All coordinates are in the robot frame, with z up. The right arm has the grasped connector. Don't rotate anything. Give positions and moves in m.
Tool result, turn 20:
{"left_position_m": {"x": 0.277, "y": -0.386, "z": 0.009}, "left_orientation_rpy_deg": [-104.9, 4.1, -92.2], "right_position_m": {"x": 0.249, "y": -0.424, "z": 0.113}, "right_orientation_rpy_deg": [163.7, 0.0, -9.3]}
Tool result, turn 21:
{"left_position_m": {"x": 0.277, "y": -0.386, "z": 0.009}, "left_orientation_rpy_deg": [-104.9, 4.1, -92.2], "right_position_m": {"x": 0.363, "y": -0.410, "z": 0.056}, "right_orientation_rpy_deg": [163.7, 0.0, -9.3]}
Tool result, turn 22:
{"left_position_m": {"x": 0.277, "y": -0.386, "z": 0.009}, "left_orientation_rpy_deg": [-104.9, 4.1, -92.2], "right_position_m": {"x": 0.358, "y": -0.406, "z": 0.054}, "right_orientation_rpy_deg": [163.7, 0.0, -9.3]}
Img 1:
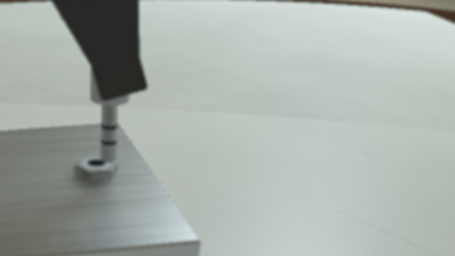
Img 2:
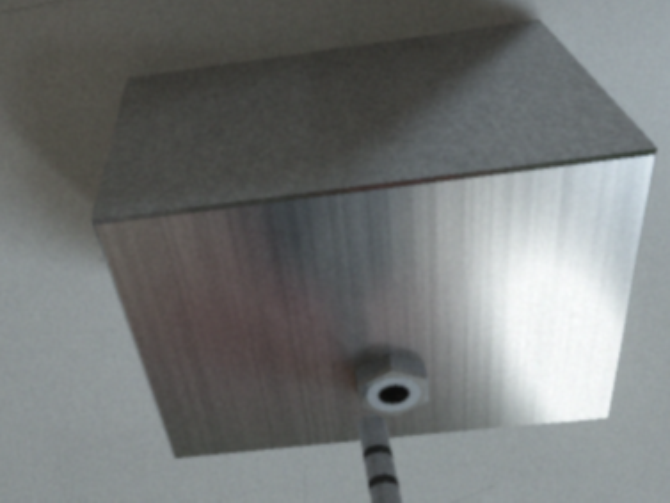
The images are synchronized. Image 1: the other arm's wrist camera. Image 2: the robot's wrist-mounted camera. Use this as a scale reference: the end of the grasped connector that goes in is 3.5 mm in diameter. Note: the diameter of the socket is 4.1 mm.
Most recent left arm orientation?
[-104.9, 4.1, -92.2]
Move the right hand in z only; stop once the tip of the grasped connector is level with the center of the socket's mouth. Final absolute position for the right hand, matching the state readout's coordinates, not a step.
{"x": 0.358, "y": -0.406, "z": 0.052}
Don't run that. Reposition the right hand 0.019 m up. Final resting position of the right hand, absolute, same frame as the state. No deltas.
{"x": 0.358, "y": -0.406, "z": 0.073}
